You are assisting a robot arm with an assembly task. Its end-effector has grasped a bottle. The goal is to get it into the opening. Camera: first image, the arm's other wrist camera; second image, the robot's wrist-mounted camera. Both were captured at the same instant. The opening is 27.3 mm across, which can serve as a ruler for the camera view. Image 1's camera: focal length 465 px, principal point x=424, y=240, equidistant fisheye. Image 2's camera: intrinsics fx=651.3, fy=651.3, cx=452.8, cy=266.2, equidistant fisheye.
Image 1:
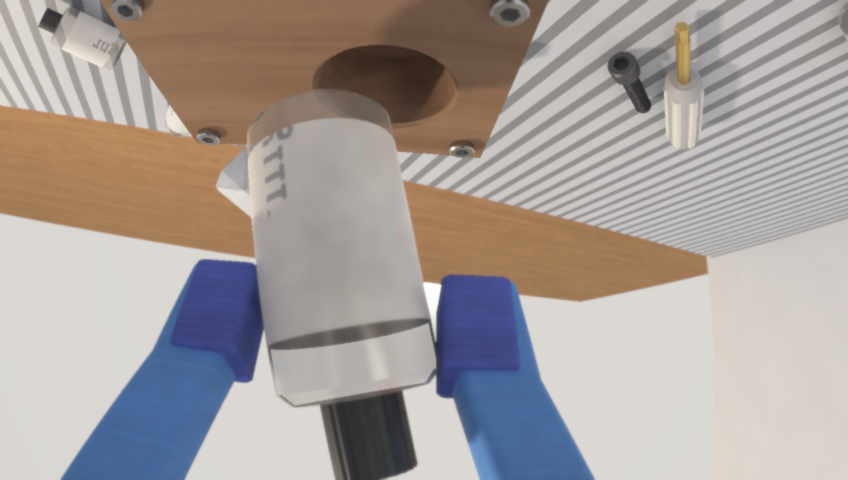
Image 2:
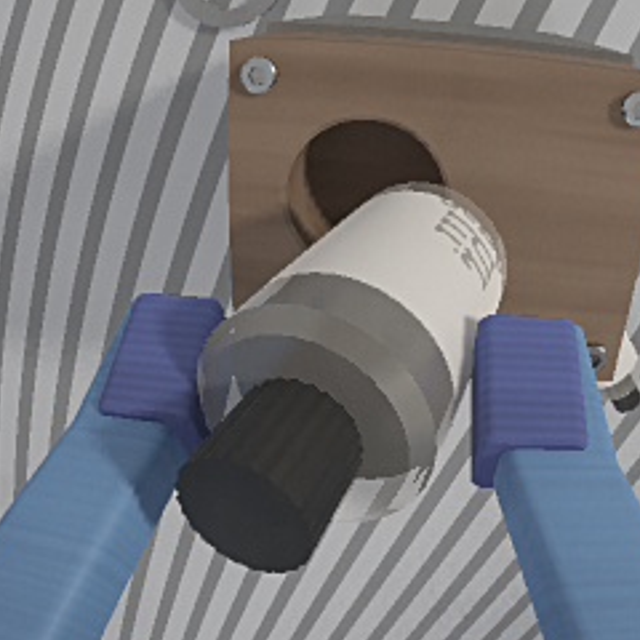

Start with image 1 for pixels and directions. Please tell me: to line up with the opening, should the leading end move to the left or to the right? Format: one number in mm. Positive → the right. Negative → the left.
12
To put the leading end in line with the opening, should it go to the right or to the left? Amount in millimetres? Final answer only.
12 mm right
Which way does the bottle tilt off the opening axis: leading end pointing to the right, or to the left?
Left
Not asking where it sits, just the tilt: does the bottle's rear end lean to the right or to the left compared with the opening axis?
Right
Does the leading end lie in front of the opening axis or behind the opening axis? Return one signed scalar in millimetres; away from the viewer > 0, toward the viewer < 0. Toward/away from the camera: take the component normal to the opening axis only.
-4
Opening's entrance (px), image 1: x=385, y=91
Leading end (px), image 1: x=317, y=124
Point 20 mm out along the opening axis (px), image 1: x=376, y=184
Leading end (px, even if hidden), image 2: x=427, y=259
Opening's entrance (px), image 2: x=364, y=200
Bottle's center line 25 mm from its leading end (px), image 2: x=373, y=333
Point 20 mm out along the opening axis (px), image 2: x=348, y=242
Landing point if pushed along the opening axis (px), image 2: x=428, y=234
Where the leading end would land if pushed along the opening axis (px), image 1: x=326, y=73
